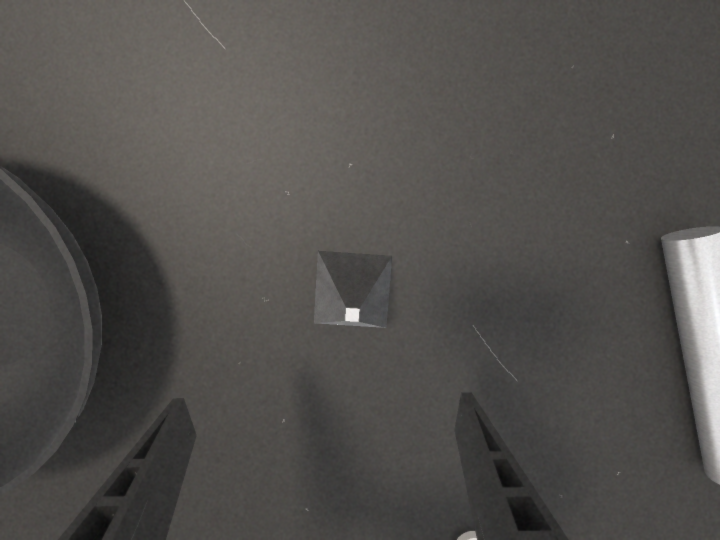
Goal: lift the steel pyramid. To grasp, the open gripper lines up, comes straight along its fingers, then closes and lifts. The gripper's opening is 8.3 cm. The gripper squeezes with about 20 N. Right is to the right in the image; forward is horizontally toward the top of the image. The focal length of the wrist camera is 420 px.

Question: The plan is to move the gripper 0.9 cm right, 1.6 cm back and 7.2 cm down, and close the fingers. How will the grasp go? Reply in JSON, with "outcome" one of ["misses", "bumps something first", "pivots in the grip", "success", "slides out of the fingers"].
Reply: {"outcome": "misses"}

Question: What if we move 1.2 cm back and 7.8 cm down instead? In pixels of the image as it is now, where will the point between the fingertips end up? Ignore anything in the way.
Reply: (335, 363)

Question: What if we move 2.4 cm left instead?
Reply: (248, 415)
